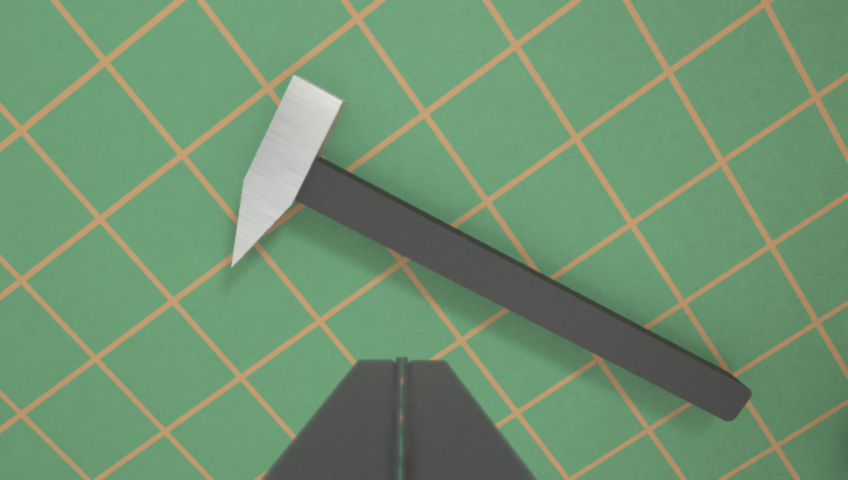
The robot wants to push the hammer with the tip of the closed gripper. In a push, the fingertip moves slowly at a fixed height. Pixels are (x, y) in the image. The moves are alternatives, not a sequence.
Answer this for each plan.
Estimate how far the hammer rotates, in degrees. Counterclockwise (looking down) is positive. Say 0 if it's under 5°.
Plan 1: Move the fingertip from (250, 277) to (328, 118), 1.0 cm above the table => -23
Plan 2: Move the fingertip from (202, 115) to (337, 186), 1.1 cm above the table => 0
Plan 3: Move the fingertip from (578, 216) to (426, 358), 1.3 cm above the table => -36
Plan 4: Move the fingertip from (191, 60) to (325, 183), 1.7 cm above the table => 0
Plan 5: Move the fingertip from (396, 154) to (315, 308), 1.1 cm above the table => -60
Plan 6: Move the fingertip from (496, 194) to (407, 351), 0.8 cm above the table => -41
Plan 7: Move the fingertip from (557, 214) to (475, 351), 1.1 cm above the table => -27
